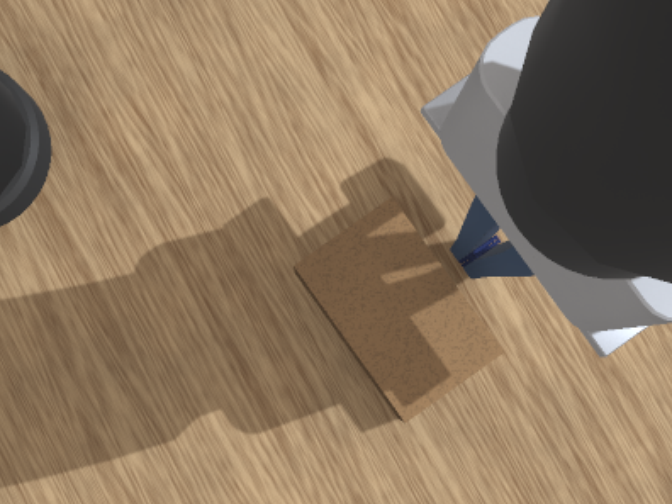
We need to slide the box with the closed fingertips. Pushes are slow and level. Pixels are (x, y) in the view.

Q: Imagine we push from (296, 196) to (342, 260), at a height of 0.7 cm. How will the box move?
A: It slides along with almost no turn.
